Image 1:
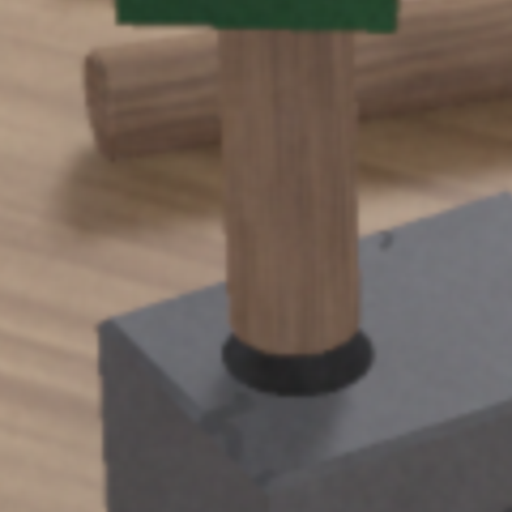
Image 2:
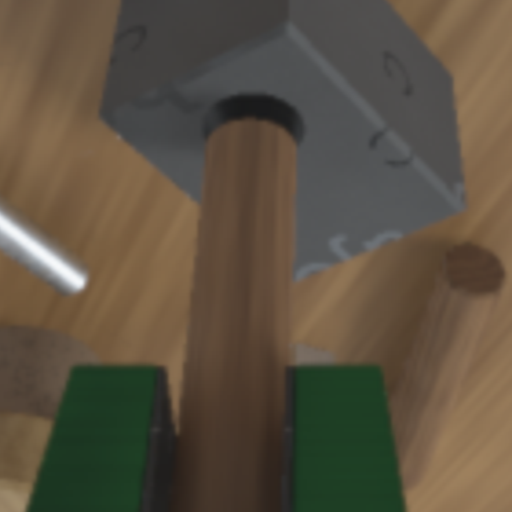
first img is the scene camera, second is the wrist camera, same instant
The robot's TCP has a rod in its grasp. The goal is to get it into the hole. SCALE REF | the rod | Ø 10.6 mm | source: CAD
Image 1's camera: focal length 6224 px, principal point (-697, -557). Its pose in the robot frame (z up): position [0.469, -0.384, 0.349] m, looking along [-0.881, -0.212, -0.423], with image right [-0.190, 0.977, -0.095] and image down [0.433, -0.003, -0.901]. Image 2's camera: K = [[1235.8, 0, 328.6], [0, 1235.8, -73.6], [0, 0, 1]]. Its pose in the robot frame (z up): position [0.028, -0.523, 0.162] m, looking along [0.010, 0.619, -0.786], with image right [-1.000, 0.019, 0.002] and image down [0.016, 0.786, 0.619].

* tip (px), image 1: (294, 323)
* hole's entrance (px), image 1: (297, 354)
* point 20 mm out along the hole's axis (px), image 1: (291, 144)
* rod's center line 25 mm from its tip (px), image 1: (286, 59)
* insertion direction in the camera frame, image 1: [0.09, 0.90, 0.42]
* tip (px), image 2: (251, 146)
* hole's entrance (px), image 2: (253, 129)
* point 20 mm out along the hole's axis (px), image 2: (244, 268)
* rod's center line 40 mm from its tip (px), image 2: (230, 475)
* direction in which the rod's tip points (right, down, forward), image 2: [0.00, -0.62, 0.78]
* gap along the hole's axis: 3.0 mm
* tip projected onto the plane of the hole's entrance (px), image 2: (252, 127)
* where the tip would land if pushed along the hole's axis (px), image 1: (295, 354)
